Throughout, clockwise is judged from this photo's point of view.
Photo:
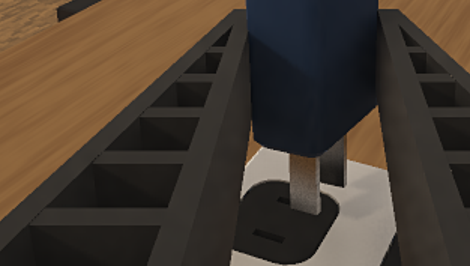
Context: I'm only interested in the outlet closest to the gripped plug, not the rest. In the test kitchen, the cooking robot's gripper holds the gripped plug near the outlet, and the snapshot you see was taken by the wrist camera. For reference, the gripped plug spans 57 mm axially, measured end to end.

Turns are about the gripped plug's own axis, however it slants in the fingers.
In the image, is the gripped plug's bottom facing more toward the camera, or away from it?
Away
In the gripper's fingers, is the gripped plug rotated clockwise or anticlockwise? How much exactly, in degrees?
28° clockwise
